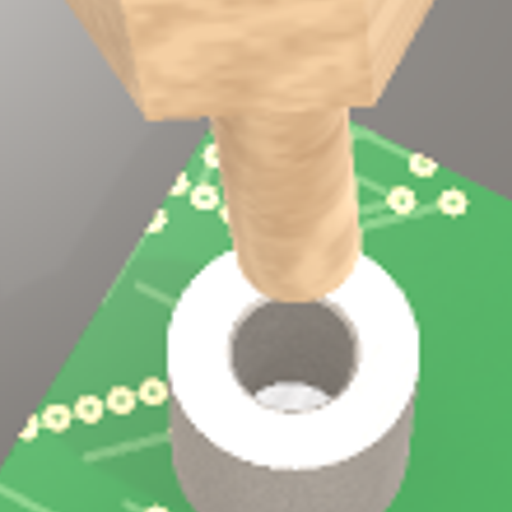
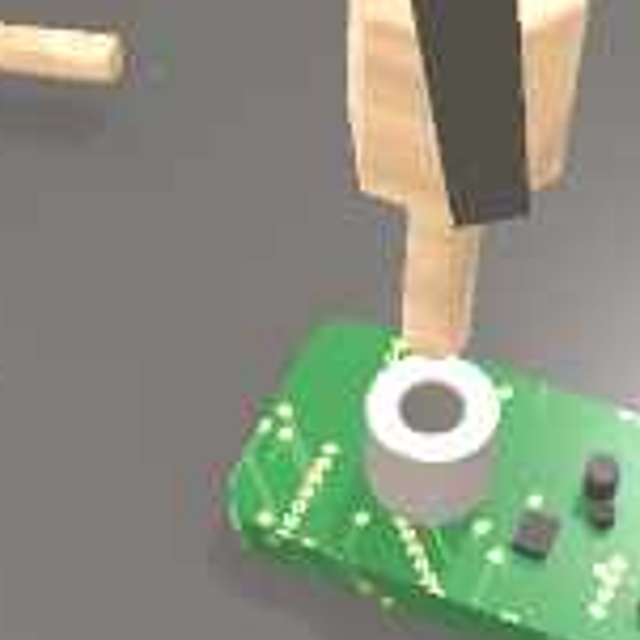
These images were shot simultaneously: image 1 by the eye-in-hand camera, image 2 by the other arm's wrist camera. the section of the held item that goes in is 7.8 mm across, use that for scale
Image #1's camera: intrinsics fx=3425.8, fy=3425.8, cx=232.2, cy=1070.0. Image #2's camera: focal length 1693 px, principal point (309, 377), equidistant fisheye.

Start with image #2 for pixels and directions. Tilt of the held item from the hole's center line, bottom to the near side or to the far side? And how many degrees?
4 degrees to the far side
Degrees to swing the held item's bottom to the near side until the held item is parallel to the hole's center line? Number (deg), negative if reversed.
4
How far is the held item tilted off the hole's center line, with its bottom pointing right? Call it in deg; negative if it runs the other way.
-2
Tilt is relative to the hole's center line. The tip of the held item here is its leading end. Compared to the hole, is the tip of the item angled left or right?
Left.
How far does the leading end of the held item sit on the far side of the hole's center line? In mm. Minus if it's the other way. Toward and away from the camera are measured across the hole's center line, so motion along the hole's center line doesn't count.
0
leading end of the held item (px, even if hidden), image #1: (298, 249)
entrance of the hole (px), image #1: (293, 351)
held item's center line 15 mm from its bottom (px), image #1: (281, 133)
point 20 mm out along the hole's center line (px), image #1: (298, 205)
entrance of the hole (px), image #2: (432, 406)
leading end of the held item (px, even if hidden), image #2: (434, 336)
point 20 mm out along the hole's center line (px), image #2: (436, 305)
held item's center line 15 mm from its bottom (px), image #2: (441, 262)
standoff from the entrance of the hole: 14 mm
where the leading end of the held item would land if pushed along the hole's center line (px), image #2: (431, 406)
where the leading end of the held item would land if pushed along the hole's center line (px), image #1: (294, 349)
